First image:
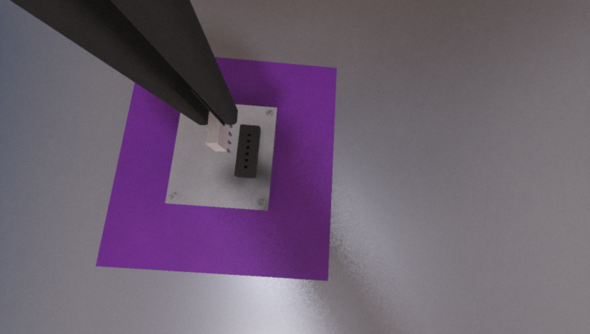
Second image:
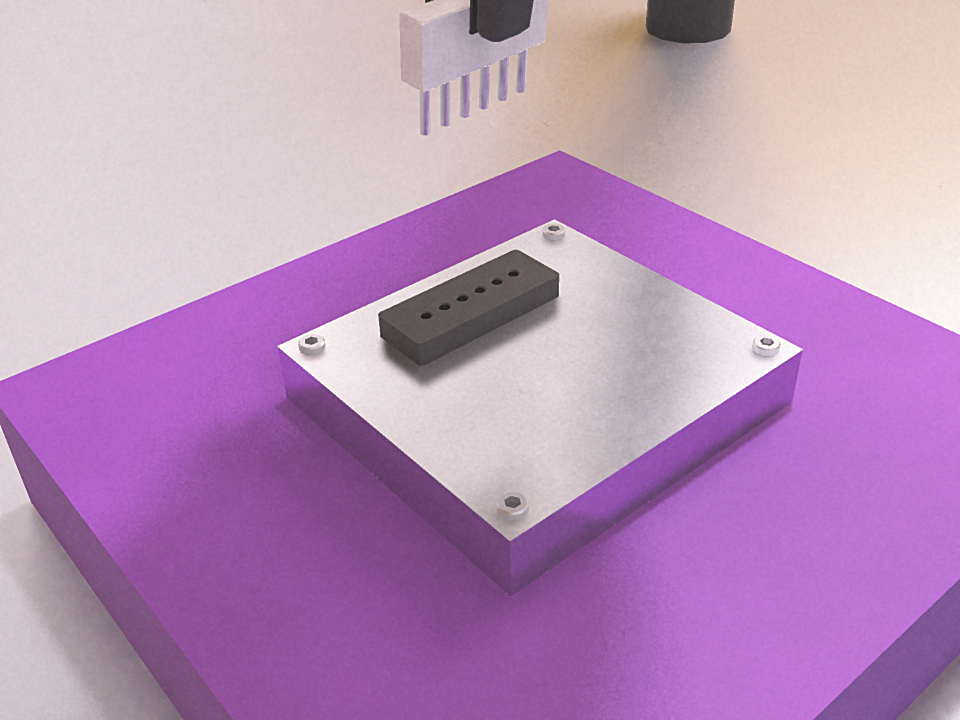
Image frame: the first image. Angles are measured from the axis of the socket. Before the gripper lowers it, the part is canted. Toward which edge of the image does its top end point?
Left

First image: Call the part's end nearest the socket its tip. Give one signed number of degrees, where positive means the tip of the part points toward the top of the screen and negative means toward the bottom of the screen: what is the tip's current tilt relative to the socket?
-2

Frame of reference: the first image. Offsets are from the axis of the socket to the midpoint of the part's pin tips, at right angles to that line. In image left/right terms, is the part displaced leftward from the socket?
Yes

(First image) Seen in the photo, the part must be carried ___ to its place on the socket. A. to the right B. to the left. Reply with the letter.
A

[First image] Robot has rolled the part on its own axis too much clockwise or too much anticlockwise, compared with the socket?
anticlockwise

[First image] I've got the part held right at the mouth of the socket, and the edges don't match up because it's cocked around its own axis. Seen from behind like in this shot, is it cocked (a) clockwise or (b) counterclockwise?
b
